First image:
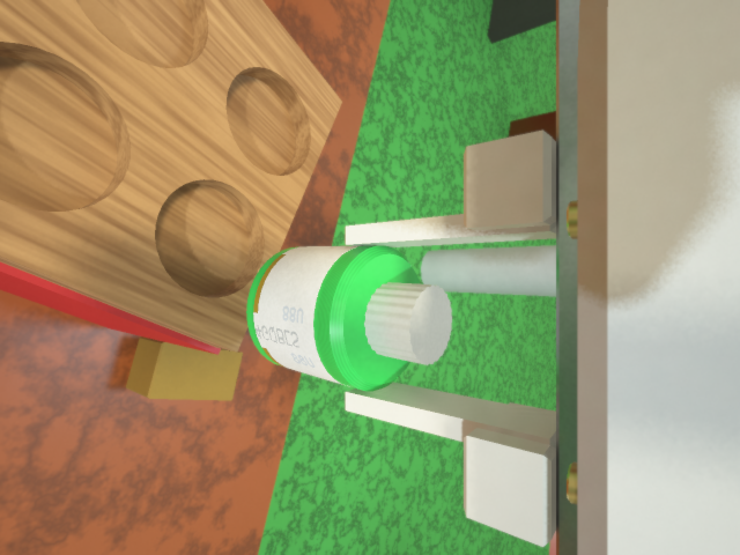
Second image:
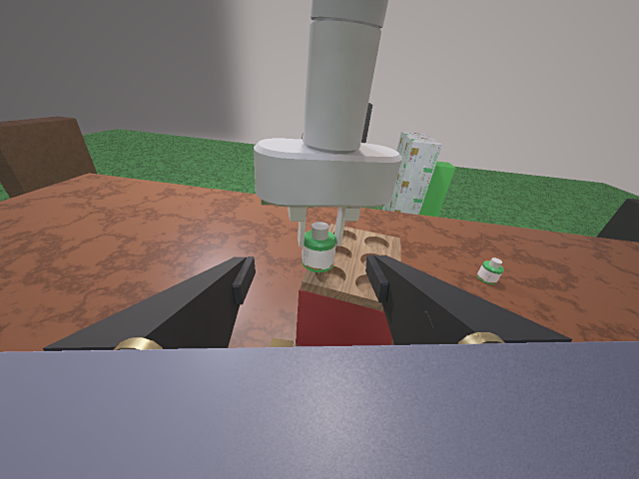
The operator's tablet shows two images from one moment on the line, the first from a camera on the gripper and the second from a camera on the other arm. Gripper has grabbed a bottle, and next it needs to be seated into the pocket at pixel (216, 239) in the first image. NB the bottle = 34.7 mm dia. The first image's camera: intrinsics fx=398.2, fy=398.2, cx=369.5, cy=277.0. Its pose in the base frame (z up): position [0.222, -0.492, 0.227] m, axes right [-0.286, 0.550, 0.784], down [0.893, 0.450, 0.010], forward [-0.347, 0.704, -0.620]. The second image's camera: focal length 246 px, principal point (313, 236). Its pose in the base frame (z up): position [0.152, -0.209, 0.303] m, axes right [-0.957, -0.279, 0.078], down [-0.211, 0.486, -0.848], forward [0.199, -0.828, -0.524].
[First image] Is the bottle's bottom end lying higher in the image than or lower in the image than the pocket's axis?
lower
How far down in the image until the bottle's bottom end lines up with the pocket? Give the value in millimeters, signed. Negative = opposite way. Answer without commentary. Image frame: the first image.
-20
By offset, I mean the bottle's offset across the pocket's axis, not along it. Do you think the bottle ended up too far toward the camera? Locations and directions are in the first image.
No
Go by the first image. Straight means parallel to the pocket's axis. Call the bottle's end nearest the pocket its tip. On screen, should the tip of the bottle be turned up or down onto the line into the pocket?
down
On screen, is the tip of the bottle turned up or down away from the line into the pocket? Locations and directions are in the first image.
up
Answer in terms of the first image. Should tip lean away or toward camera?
toward
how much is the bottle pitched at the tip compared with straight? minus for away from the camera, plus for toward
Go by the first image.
-2°
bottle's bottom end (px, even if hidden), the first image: (295, 306)
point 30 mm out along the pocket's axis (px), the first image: (277, 233)
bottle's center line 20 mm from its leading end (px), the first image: (344, 312)
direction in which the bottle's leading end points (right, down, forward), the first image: [-0.76, -0.04, 0.65]
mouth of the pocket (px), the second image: (330, 274)
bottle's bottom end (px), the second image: (317, 263)
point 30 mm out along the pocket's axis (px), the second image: (333, 254)
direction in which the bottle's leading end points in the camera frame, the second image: [-0.04, 0.87, 0.50]
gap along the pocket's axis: 26 mm
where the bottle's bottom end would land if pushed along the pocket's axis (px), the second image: (316, 281)
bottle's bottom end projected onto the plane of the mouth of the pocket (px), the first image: (243, 302)
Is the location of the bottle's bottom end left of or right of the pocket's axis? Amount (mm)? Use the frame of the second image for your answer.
16 mm left
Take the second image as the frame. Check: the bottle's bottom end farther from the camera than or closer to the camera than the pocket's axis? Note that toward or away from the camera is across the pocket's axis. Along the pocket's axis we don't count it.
closer
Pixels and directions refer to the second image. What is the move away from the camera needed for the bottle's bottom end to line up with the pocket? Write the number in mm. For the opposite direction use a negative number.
16
